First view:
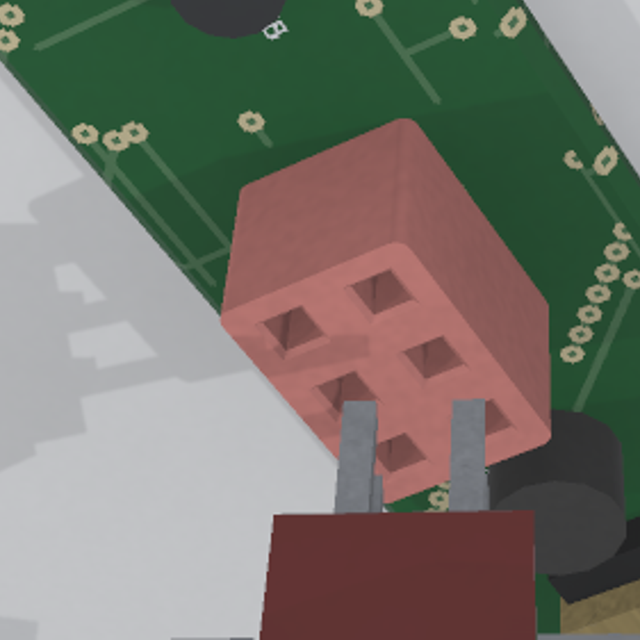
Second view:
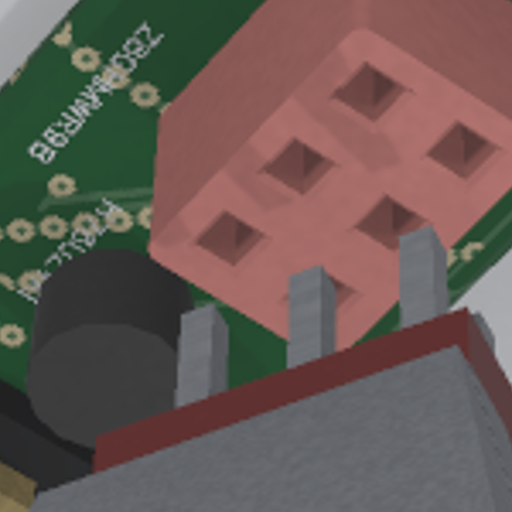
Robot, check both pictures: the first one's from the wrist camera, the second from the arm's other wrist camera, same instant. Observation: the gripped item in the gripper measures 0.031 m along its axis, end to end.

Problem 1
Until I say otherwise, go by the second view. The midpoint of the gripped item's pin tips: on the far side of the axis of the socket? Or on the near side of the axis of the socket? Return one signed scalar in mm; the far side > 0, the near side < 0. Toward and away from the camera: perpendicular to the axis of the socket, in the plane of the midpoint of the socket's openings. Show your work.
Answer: The second view: leading end at (337, 325), socket at (344, 200)
The first view: leading end at (419, 485), socket at (389, 379)
Let g be the gap along the axis, d the offset away from the second view's camera, and s the offset to the right in the second view
s ≈ -0.3 mm
In the second view it looks 5.3 mm out along the axis: 0.61 g + 0.79 d = 5.3
In the first view it looks 1.8 mm across the axis (right is positive): 0.95 d + 0.32 s = 1.8
Solving: g = 6.1 mm, d = 2.0 mm
Answer: 2.0

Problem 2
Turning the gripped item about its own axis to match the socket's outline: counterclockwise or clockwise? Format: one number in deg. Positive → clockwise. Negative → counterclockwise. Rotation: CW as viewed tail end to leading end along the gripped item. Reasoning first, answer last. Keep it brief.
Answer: Across its leading end, its midline runs from (215, 368) to (463, 281)
Matched to the socket, that would run from (255, 407) to (423, 240)
So it's rolled about 27° clockwise
Answer: -27
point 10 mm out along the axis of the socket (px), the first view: (379, 532)
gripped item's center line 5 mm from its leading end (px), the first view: (415, 565)
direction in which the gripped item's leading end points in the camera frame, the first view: [-0.02, -0.61, 0.79]
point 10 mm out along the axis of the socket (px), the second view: (345, 349)
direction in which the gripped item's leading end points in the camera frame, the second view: [0.02, -0.51, 0.86]
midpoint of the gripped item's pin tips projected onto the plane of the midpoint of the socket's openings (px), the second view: (337, 236)
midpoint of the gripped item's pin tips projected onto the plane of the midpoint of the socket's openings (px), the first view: (423, 394)
